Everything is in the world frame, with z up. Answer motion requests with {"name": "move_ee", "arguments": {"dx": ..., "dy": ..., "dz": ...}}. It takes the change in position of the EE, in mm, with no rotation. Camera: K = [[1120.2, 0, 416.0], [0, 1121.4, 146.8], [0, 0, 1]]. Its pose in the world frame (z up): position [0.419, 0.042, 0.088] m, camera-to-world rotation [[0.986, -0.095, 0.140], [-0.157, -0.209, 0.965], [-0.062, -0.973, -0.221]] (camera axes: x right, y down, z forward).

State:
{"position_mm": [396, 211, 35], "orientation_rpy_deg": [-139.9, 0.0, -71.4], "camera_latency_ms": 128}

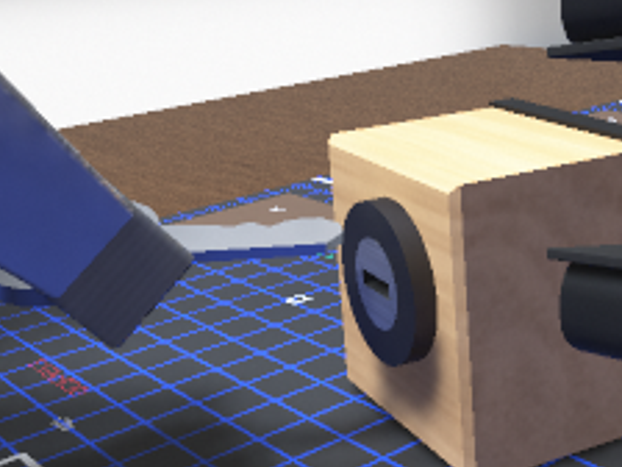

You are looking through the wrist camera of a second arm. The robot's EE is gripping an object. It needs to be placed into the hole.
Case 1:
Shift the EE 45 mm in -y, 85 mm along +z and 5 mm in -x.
{"name": "move_ee", "arguments": {"dx": -5, "dy": -45, "dz": 85}}
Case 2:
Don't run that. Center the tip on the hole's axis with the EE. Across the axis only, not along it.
{"name": "move_ee", "arguments": {"dx": 1, "dy": -4, "dz": -8}}
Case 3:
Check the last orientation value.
[-139.9, 0.0, -71.4]
